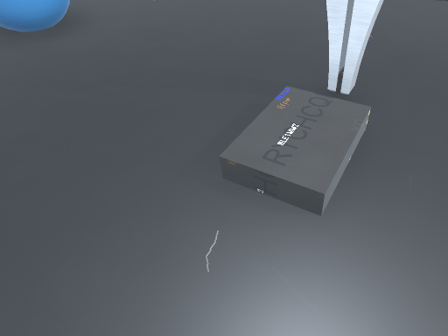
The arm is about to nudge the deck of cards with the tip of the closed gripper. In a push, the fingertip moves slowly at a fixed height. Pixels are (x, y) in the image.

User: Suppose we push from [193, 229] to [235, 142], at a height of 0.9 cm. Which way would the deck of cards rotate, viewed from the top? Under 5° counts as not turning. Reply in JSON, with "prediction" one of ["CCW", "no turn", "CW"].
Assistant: {"prediction": "CW"}
